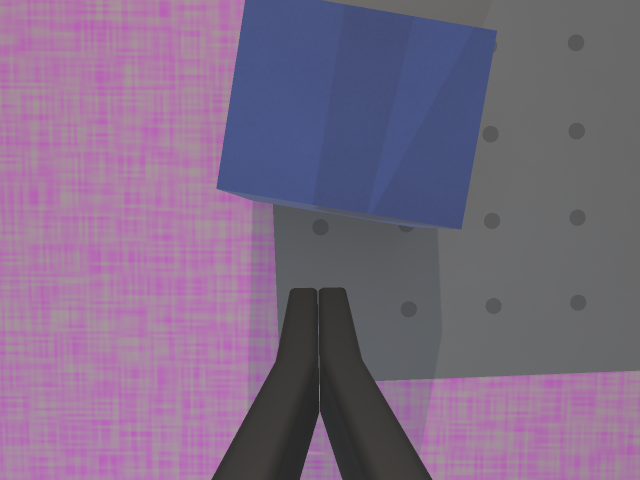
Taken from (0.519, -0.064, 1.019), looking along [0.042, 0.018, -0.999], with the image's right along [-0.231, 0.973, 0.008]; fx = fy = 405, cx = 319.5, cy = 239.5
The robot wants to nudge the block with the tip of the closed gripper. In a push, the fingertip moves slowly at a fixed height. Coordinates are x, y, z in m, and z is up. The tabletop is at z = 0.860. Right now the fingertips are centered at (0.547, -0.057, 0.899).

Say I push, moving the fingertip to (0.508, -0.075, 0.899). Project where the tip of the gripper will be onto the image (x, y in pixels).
(287, 175)

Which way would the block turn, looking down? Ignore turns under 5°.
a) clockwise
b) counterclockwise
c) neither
a

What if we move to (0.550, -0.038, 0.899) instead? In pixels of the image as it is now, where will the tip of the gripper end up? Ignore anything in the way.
(377, 341)

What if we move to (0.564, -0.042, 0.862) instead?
(343, 344)
